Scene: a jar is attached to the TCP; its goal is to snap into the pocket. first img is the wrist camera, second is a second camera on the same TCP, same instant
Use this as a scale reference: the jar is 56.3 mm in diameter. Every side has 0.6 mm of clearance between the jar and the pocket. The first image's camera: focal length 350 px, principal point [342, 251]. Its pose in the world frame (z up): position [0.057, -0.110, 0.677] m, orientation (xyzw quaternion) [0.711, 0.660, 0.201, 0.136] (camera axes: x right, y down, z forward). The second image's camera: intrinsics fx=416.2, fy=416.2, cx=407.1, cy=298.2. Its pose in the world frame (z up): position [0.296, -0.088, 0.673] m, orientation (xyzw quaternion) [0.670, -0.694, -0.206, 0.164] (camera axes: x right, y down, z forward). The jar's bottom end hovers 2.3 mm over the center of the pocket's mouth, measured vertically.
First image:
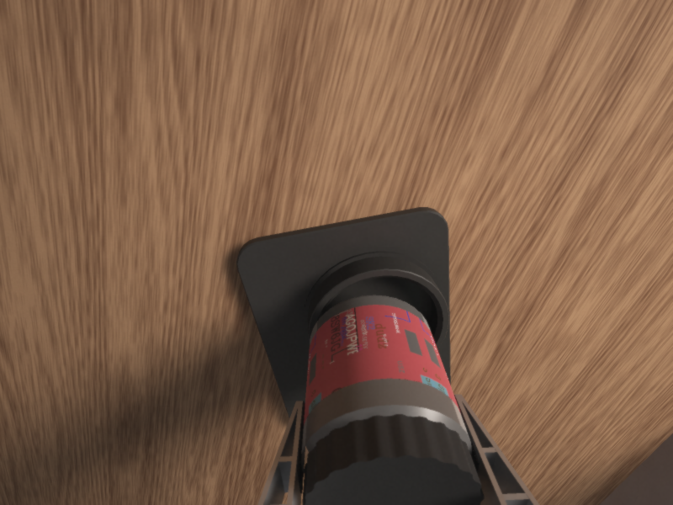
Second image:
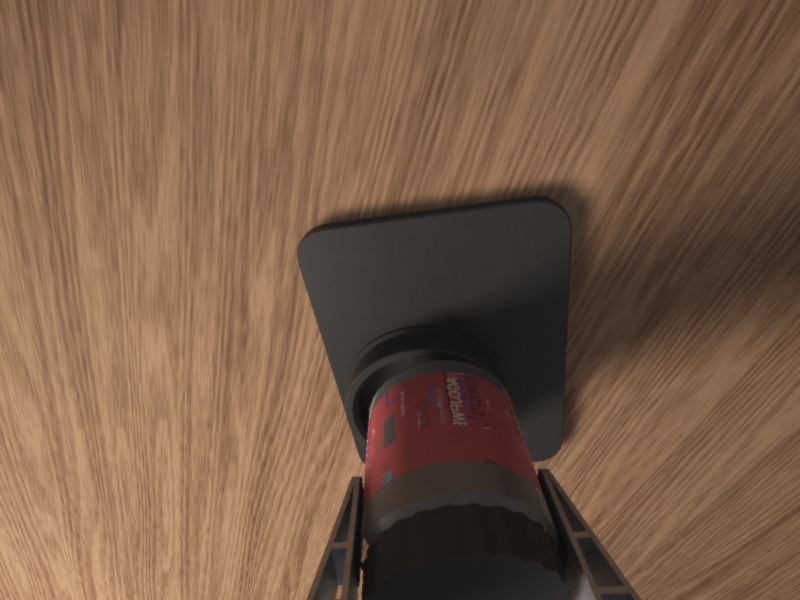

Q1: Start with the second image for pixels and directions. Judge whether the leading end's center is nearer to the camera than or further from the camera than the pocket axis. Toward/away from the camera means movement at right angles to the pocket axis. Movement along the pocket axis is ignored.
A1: Nearer
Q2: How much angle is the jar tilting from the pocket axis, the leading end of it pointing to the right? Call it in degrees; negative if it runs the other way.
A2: -4
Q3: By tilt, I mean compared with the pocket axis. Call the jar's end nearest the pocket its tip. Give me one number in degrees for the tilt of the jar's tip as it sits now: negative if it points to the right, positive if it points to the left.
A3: +4°
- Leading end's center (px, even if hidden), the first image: [369, 341]
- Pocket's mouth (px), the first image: [379, 331]
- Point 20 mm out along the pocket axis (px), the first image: [389, 362]
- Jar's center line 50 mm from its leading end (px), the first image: [383, 444]
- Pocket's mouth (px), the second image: [426, 415]
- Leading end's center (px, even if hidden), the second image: [439, 413]
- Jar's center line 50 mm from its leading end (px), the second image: [456, 536]
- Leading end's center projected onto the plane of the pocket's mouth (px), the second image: [439, 409]
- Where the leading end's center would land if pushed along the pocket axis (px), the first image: [369, 338]
